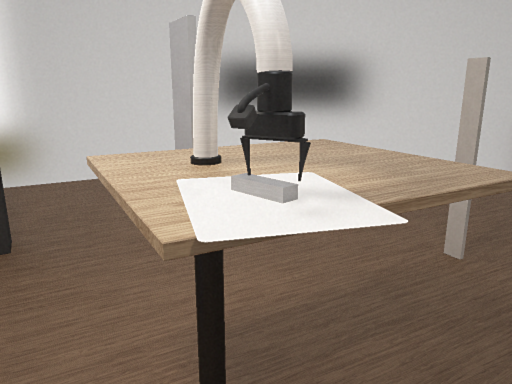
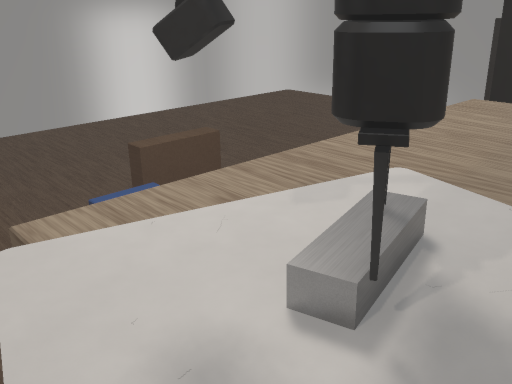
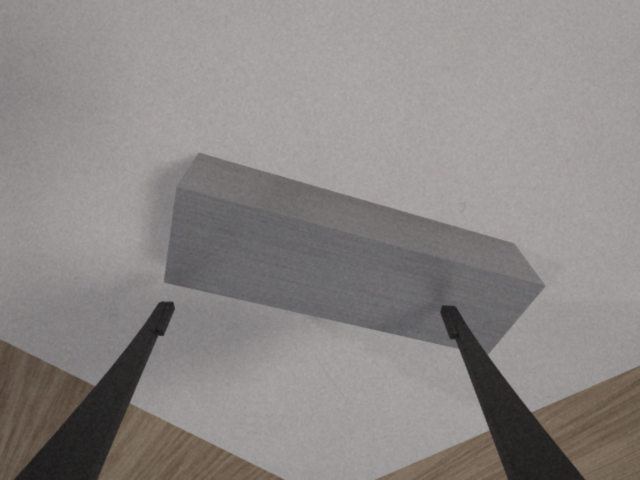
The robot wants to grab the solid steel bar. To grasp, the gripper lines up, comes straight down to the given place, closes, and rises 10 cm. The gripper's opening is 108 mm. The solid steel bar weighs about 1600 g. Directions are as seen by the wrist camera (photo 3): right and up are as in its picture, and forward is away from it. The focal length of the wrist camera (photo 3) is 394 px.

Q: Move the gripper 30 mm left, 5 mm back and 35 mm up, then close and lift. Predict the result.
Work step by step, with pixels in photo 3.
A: Open fingertips: [92, 218] and [367, 223]
Their height above the table: 18 mm
Way in: a finger hits the solid steel bar at [372, 244].
Answer: A finger hits the solid steel bar on the way in.

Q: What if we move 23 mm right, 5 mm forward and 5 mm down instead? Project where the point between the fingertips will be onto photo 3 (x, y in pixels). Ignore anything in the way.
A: [364, 316]

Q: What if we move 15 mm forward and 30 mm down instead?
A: [309, 368]
